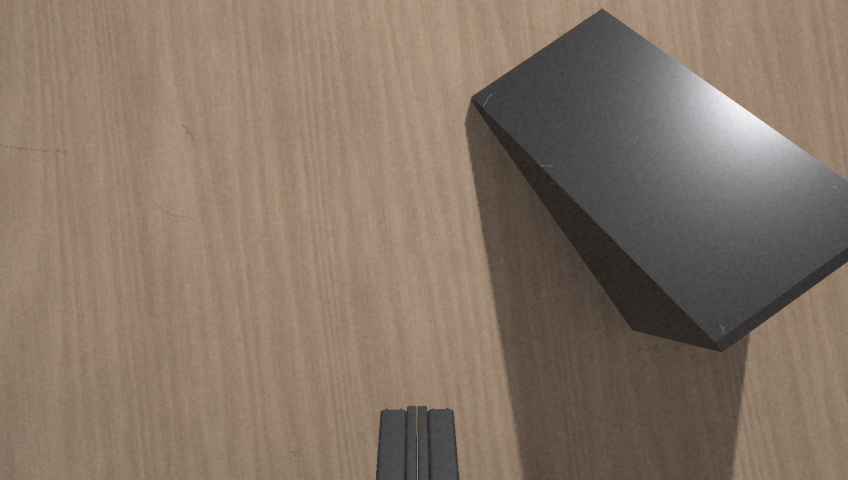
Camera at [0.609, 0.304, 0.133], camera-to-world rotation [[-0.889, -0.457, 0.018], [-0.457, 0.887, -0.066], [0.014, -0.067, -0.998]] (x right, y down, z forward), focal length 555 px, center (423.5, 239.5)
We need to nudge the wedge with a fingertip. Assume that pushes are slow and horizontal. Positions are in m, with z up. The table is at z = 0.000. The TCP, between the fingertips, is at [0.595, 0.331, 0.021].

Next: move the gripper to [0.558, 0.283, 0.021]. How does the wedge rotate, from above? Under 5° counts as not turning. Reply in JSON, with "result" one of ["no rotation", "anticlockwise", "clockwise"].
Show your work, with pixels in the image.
The push goes from [417, 427] to [685, 296].
In the image, it goes mostly right.
The center of mass is at [662, 193]. Projected to the push's height, it's at [679, 188].
The push's line passes below the center of mass.
Pushing right, below the center of mass, turns it counterclockwise.
Answer: {"result": "anticlockwise"}

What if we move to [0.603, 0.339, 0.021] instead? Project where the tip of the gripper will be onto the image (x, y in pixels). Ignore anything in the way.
[363, 444]

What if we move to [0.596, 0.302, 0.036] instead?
[485, 297]
